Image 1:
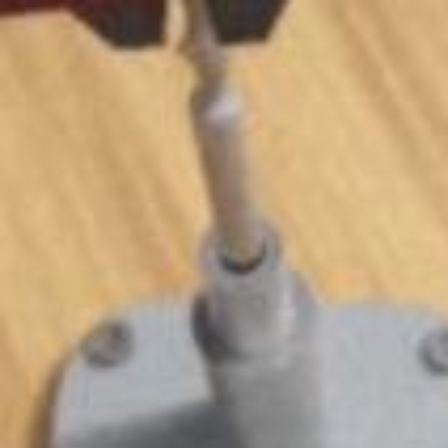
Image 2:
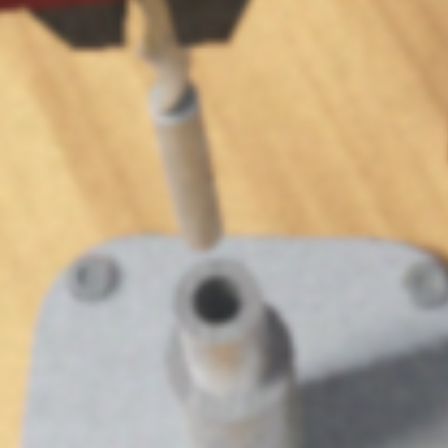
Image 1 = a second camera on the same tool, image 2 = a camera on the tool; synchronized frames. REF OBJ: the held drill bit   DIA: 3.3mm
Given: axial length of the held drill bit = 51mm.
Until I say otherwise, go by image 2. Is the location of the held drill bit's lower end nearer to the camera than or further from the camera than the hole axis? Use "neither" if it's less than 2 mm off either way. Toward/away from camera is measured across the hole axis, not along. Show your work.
Image 2: lower end at [202, 232], hole at [217, 300]
Image 1: lower end at [241, 244], hole at [240, 250]
Let g be the gap along the axis, d the offset away from image 2's camera, and s the offset to the right in image 2
s ≈ -0.1 mm
In image 2 it looks 5.0 mm out along the axis: 0.33 g + 0.94 d = 5.0
In image 1 it looks 0.4 mm out along the axis: 0.4 g - 0.92 d - 0.01 s = 0.4
Solving: g = 7.3 mm, d = 2.7 mm
Final answer: further
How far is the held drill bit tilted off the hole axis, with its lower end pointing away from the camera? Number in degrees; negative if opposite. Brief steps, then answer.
Lower end at [202, 232]
30 mm back along its center line: [162, 44]
If it were straight, that would be at [162, 44]
The difference has a component of 0.0 px further from the camera
At about 15.04 px/mm, that's 0.0 / 15.04 = 0.0 mm
Its top leans asin(0.0 / 30) = 0° that way
Final answer: 0
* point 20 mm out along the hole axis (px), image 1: [218, 134]
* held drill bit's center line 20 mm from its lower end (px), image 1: [216, 119]
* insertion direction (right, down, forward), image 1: [0.02, 0.59, 0.81]
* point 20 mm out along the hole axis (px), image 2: [196, 199]
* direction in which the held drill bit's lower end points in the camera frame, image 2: [0.02, 0.55, 0.84]
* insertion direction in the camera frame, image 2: [0.02, 0.55, 0.84]
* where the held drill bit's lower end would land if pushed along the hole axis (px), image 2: [209, 266]
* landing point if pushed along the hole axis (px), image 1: [248, 282]
